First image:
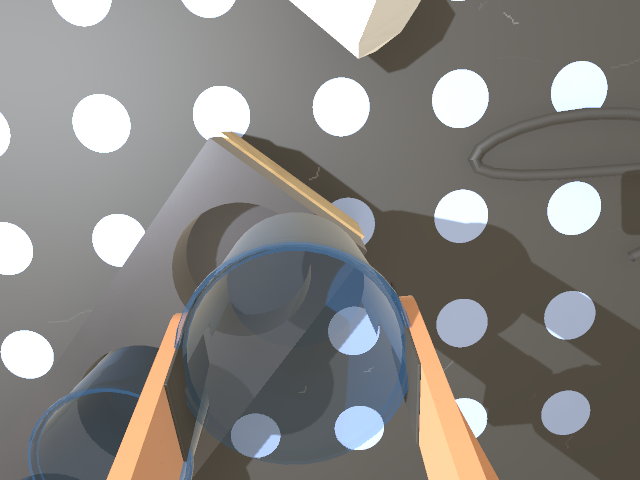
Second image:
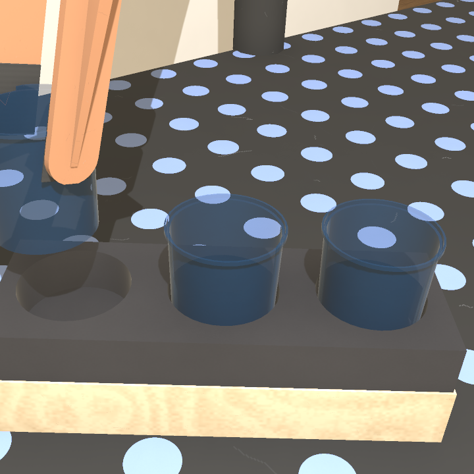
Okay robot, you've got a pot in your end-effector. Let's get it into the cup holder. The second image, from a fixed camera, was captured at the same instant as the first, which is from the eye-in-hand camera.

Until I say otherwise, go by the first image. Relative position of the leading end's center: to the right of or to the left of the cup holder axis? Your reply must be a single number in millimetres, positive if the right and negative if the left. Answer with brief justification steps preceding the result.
Leading end at [296, 282], cup holder at [241, 271]
Gap along the axis ≈ 22.0 mm
Pushed straight in, it lands at [297, 265]
Its miss has a component of 52.1 px to the right
Scale that way ≈ 2.58 px/mm
Offset = 52.1 / 2.58 = 20.2 mm
Answer: 20.2
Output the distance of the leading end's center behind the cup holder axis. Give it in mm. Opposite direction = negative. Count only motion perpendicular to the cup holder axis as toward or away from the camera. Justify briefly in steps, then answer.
The first image: leading end at [296, 282], cup holder at [241, 271]
The second image: leading end at [46, 225], cup holder at [74, 283]
Let g be the gap along the axis, d the offset away from the first image's camera, and s the offset to the right in the first image
s ≈ 20.2 mm
In the first image it looks -4.0 mm out along the axis: 0.3 g + 0.94 d - 0.16 s = -4.0
In the second image it looks 29.3 mm out along the axis: 0.79 g + 0.05 d + 0.61 s = 29.3
Solving: g = 22.0 mm, d = -7.8 mm
Answer: -7.8
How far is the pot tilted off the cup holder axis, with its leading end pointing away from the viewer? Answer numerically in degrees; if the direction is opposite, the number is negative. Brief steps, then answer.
If it were straight, the pot would be seen about 17° from end-on
It's seen about 17° from end-on
Its tail end leans 17 - 17 = 0°
Answer: 0
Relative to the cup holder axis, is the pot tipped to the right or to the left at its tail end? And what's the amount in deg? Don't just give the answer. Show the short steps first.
Leading end at [296, 282]
50 mm back along its center line: [295, 341]
If it were straight, that would be at [291, 341]
The difference has a component of 3.8 px to the right
At about 3.96 px/mm, that's 3.8 / 3.96 = 1.0 mm
Its tail end leans asin(1.0 / 50) = 1° that way, so its leading end points to the left
Answer: Right, 1 deg
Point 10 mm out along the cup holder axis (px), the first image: [238, 278]
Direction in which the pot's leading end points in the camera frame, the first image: [-0.04, -0.22, 0.98]
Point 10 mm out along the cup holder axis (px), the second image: [72, 266]
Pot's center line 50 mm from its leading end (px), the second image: [31, 128]
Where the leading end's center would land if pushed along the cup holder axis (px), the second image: [51, 262]
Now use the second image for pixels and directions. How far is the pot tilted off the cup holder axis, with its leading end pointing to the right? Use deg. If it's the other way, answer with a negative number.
0
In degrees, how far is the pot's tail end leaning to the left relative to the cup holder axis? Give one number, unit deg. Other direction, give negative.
0
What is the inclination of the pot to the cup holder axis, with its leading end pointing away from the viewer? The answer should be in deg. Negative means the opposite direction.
-1
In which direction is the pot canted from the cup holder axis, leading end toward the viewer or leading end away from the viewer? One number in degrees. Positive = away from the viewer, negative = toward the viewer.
-1
